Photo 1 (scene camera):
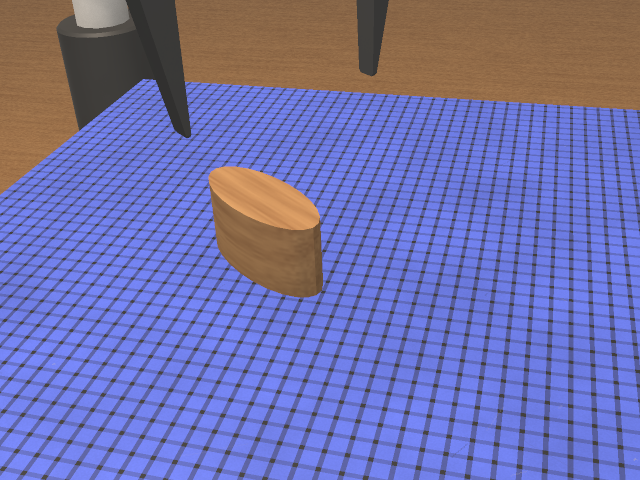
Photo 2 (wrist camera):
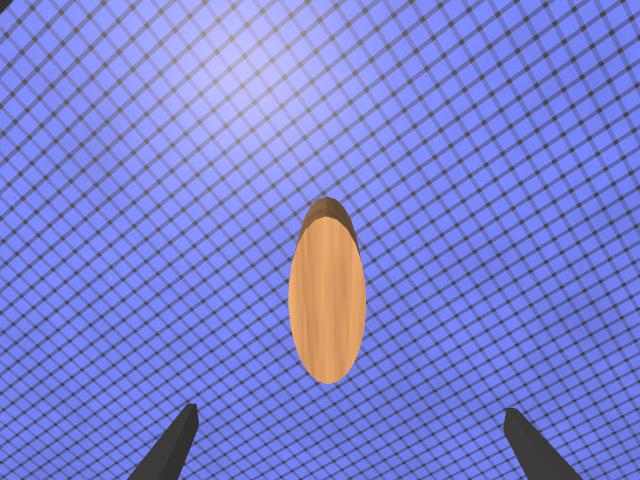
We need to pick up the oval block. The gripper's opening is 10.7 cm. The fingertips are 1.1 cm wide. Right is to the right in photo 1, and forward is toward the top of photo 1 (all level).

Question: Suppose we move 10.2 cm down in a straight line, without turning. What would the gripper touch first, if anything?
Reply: The table
